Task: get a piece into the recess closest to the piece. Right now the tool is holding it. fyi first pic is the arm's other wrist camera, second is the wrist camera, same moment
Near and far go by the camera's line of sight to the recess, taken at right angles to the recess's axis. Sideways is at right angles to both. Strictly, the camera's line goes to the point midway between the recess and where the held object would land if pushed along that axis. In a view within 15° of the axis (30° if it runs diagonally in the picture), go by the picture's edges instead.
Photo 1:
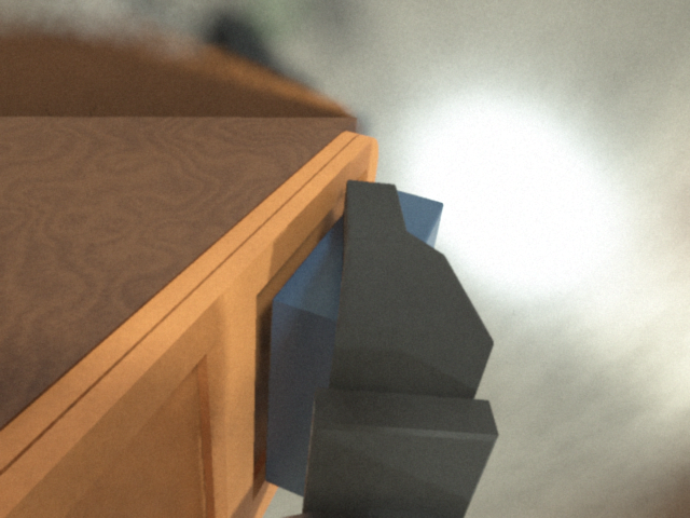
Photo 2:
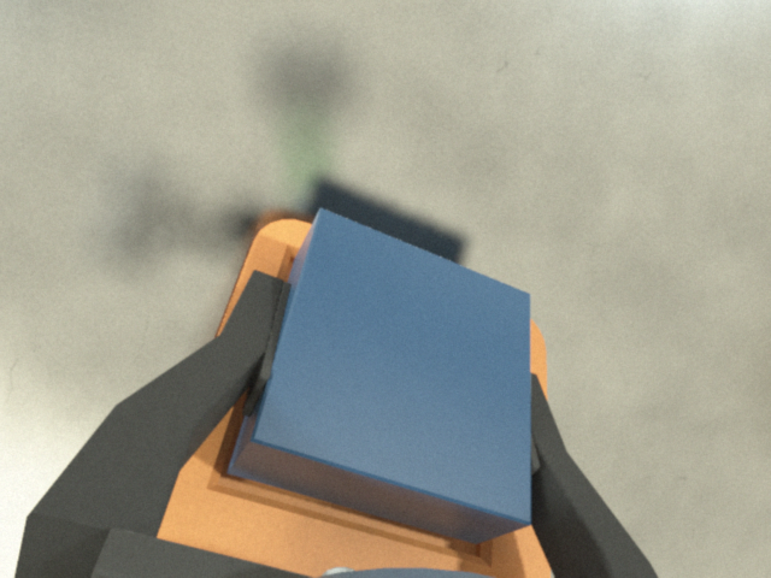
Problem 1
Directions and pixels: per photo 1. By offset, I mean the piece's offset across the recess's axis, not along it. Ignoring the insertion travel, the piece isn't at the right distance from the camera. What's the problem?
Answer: It's too close to the camera.
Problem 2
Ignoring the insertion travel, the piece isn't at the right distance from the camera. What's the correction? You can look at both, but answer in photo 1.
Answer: Move it farther from the camera.
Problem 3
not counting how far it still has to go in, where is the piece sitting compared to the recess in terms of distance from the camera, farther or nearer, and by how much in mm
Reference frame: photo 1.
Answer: nearer, 1.2 mm
